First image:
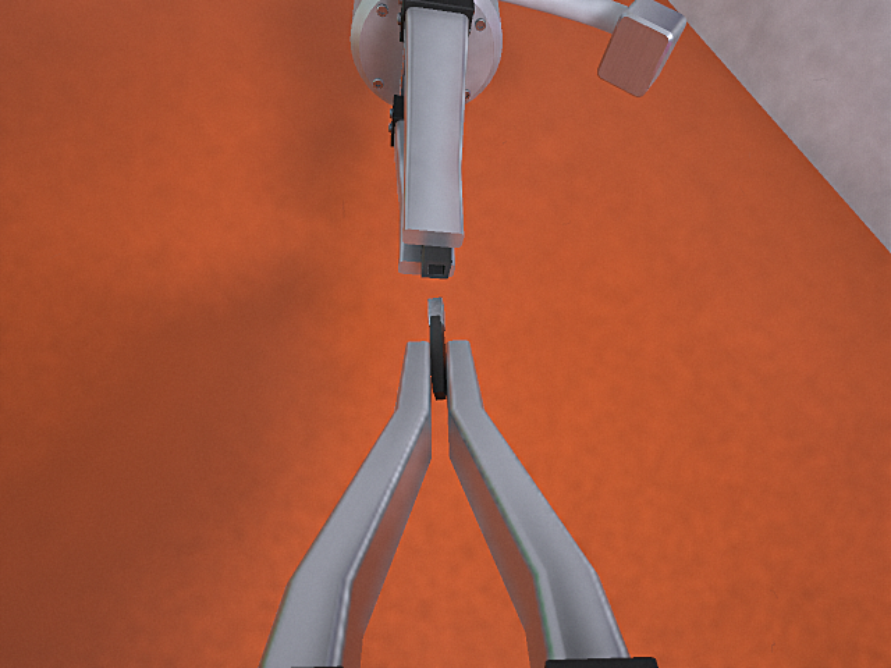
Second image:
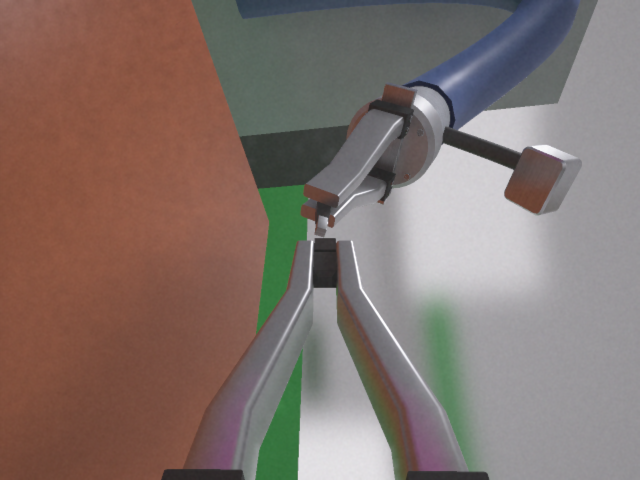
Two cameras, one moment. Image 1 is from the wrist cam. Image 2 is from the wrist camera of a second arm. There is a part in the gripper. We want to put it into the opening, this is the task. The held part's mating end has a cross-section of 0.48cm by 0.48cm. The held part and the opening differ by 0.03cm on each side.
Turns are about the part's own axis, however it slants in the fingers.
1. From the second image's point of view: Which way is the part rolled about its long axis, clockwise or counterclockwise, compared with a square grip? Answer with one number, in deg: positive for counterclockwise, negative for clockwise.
-9

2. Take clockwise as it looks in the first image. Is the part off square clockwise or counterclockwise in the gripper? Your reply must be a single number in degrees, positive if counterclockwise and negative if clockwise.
9
